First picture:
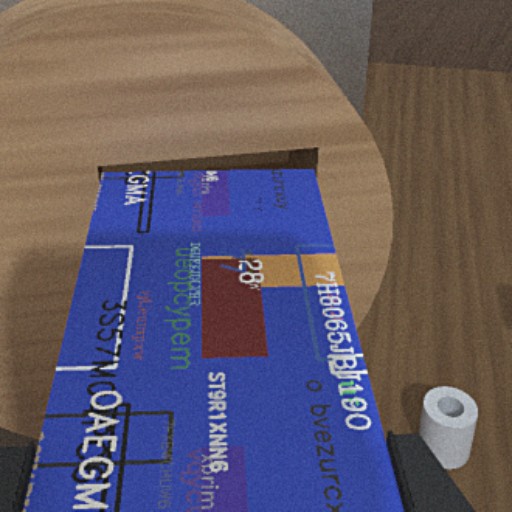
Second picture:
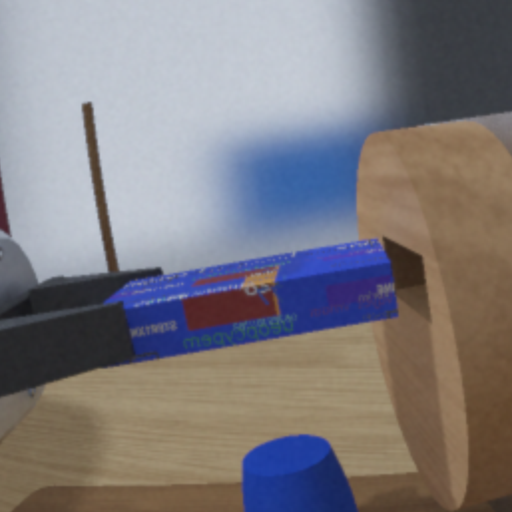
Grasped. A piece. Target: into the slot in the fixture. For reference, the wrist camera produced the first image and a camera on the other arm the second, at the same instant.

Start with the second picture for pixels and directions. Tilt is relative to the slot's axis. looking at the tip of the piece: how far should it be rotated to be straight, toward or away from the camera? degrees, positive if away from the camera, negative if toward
+7°
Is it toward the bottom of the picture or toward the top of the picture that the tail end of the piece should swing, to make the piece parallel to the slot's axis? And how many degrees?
down, 1°
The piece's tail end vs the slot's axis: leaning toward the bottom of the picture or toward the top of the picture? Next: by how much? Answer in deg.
up, 1°
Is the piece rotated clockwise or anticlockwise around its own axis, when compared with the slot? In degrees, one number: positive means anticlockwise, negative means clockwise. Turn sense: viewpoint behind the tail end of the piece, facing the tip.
0
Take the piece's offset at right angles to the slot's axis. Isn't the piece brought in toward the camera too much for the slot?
No
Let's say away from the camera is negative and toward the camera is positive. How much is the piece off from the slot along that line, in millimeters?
-0.9 mm
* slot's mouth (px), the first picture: (211, 192)
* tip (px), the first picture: (209, 199)
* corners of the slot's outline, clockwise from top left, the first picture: (97, 166), (318, 147), (314, 215), (104, 236)
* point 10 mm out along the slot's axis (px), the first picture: (218, 217)
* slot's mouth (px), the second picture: (404, 275)
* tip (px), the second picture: (387, 273)
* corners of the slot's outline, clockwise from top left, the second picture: (382, 235), (422, 255), (432, 324), (390, 291)
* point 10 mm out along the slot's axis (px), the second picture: (369, 282)
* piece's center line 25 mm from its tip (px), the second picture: (298, 288)
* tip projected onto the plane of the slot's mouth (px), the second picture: (402, 270)
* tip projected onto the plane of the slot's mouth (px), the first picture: (206, 187)
